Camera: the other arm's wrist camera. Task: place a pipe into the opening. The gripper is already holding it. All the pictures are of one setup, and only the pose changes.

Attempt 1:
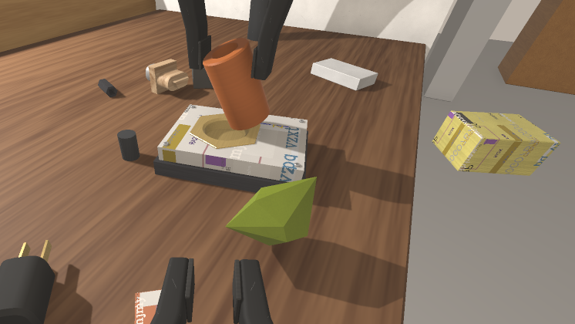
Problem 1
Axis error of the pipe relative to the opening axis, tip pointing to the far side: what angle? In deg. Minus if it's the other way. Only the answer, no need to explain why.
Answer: +5
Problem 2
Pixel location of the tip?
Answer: (249, 116)

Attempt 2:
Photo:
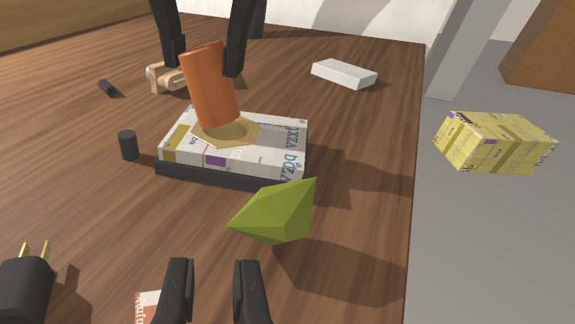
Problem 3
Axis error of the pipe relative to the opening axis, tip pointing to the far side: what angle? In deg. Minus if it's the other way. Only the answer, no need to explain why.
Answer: -10
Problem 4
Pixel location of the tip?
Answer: (219, 119)

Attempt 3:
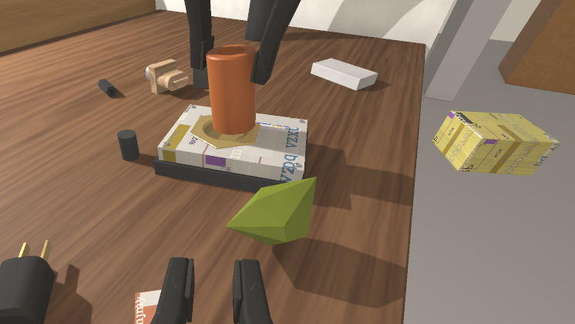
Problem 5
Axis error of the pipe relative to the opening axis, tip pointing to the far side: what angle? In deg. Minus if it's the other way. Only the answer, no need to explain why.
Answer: -1
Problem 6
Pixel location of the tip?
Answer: (234, 124)

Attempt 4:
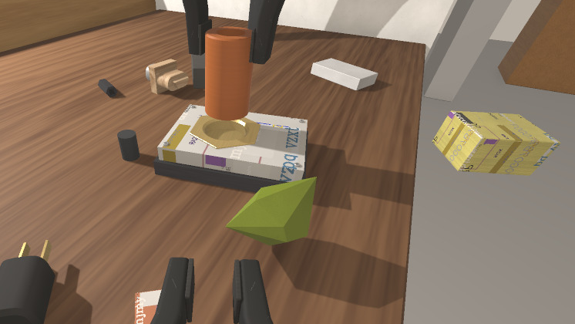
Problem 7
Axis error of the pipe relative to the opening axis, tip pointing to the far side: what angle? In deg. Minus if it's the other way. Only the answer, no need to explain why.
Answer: 0
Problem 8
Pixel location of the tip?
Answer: (226, 110)

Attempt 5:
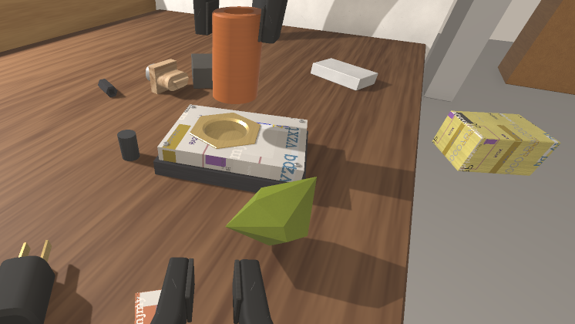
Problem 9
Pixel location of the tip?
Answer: (234, 94)

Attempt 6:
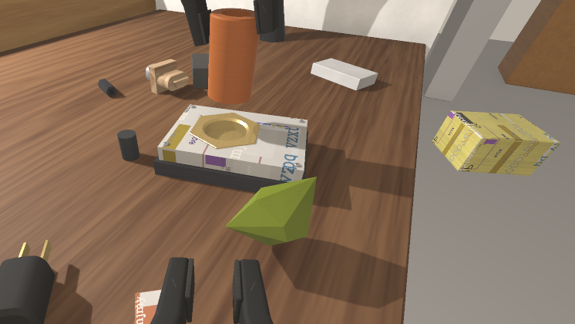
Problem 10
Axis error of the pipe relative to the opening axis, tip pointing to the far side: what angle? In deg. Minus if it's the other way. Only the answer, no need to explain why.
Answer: +1
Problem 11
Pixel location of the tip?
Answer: (229, 94)

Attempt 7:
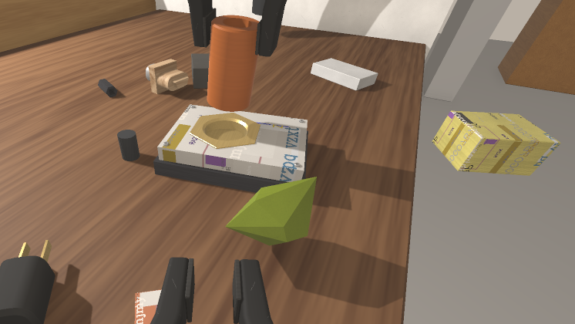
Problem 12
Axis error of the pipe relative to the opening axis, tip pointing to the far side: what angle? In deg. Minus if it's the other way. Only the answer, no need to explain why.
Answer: +4
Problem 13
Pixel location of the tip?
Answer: (228, 100)

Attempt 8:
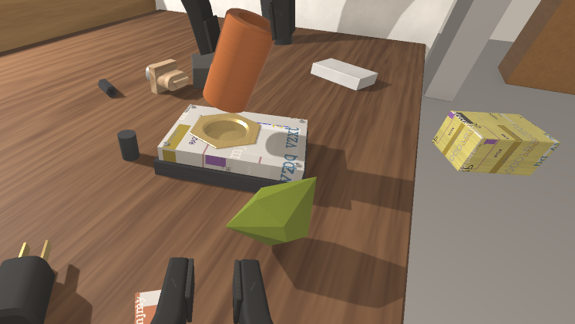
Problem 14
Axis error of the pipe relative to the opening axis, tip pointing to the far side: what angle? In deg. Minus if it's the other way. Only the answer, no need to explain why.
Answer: +5
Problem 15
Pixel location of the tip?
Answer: (225, 99)
